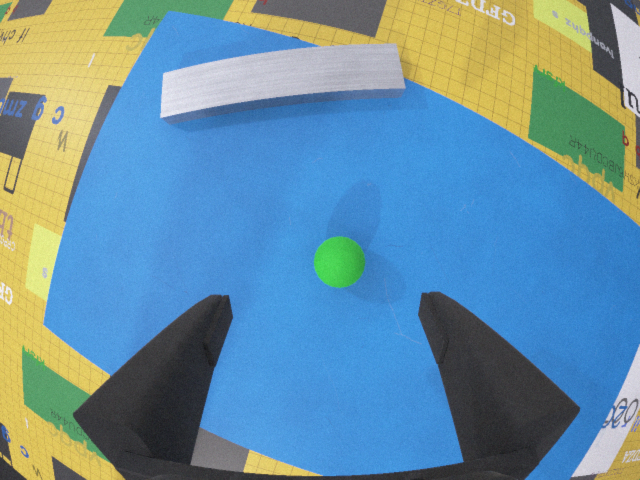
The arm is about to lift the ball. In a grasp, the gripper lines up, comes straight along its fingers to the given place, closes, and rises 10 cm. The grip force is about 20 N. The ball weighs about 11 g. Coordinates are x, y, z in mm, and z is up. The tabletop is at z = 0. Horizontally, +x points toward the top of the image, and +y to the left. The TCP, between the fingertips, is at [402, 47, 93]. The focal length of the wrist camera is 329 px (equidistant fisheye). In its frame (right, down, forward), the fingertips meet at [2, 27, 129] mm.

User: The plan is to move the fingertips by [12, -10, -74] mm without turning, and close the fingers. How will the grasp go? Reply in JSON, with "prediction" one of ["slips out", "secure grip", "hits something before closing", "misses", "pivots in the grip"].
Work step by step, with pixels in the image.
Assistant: Open fingertips: [279, 265] and [402, 263]
Their height above the table: 19 mm
Way in: clear.
The fingers overlap it by 13 mm from their tips.
Width at the pads: 30 mm
Once gripped, the pads press on it about 10° from head-on.
Weight: about 11 g
Center of mass: [339, 262]
The pads can hold that.
Answer: {"prediction": "secure grip"}
